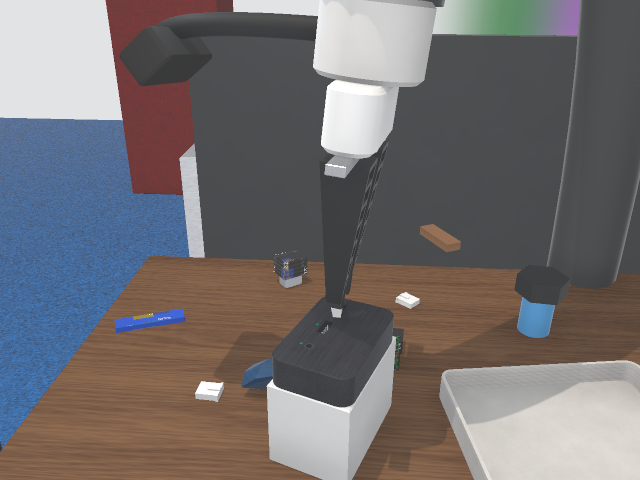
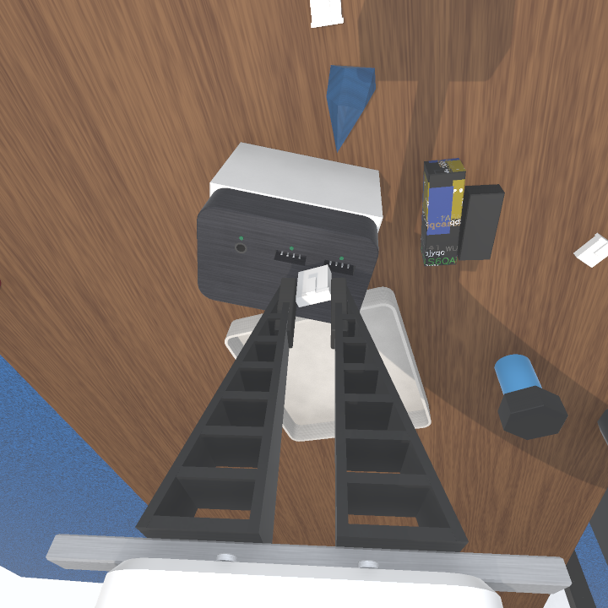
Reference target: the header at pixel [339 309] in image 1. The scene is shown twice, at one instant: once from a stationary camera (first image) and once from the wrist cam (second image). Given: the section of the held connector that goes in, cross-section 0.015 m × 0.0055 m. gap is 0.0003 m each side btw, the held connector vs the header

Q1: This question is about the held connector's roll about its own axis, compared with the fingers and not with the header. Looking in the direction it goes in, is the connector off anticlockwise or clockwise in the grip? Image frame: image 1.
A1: anticlockwise

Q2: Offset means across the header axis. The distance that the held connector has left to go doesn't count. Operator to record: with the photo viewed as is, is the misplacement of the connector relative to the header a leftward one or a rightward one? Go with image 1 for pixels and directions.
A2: Leftward

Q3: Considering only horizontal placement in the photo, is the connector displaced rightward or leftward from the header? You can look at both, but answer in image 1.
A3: It's displaced leftward.

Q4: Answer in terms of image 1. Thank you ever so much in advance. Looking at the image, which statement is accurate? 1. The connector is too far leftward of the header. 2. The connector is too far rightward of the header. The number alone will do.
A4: 1

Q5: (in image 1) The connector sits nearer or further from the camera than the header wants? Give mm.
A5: Nearer, 11 mm.

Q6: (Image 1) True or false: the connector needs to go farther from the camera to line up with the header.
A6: True

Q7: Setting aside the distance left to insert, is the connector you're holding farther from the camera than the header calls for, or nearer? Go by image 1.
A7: Nearer

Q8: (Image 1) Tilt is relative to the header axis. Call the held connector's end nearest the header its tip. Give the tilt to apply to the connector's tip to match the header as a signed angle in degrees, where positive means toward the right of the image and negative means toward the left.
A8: +6°

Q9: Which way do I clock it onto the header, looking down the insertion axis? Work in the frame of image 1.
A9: Clockwise

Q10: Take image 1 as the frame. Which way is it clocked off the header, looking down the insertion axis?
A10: Counterclockwise

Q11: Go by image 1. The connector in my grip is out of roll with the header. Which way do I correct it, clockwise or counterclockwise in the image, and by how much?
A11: Clockwise, by 30°.
